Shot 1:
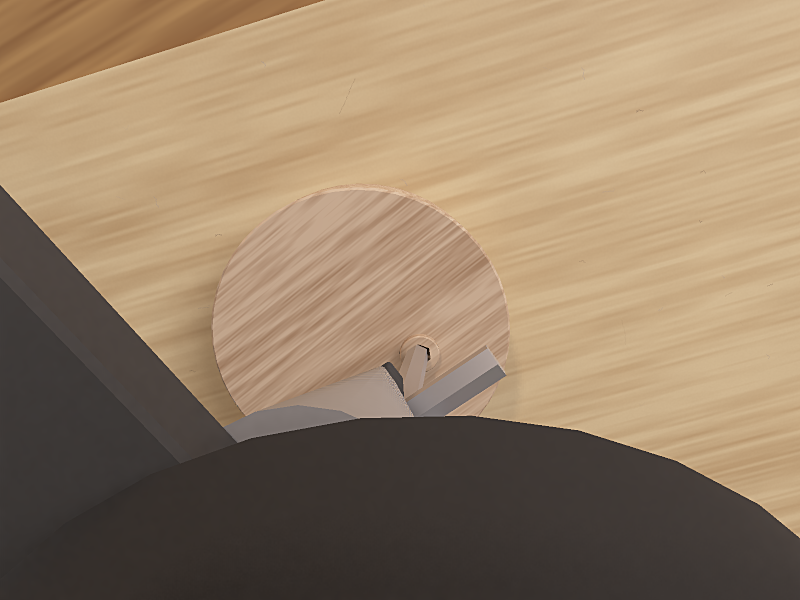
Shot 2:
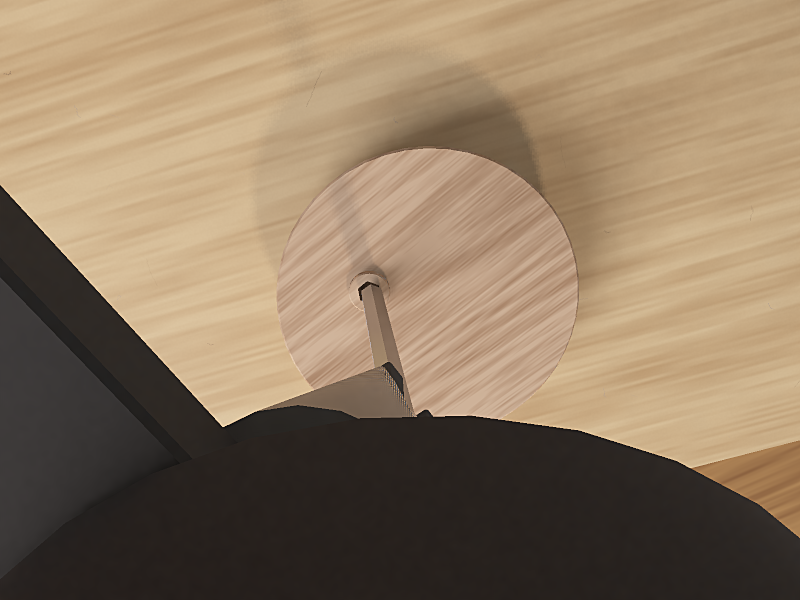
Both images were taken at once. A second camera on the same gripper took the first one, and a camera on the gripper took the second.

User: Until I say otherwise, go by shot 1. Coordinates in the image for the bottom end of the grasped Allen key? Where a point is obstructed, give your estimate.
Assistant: [417, 355]
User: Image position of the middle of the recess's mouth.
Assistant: [419, 355]
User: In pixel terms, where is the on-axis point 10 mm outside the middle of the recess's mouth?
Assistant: [421, 366]
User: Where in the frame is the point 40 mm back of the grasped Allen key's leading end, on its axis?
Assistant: [408, 386]
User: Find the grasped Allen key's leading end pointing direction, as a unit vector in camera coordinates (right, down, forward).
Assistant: [0.09, -0.10, 0.99]
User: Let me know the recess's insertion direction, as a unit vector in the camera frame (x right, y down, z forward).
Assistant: [-0.02, -0.27, 0.96]
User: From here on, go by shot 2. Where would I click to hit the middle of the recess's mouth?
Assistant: [369, 292]
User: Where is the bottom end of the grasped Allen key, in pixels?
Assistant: [371, 294]
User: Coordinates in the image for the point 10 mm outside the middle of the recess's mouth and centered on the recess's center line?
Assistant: [368, 301]
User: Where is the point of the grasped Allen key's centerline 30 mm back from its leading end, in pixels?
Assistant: [381, 339]
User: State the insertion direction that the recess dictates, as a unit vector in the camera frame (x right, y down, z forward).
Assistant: [-0.02, -0.27, 0.96]
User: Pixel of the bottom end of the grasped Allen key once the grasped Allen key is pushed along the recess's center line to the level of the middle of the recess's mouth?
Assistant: [371, 293]
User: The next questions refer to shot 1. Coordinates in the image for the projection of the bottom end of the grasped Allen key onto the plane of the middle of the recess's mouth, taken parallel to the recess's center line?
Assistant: [417, 354]
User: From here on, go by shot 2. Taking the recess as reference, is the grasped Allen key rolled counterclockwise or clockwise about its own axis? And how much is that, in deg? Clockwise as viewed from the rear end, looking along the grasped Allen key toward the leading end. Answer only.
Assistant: Clockwise, 3°
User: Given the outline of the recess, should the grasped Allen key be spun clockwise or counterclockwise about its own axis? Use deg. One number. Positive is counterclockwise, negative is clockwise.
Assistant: 3
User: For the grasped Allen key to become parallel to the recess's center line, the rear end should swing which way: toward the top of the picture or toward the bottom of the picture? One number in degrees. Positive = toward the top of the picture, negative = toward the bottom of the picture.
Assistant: 10
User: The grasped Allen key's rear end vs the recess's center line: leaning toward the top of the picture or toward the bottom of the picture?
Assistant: Down
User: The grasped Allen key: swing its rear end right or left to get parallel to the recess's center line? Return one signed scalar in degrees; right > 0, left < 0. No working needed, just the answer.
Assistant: -7
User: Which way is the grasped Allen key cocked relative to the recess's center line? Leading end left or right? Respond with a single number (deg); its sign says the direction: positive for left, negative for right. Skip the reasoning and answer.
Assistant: 7
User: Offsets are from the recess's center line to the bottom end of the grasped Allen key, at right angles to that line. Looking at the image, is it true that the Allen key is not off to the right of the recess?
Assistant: No
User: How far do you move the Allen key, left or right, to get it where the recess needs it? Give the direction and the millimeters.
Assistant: 0.8 mm left
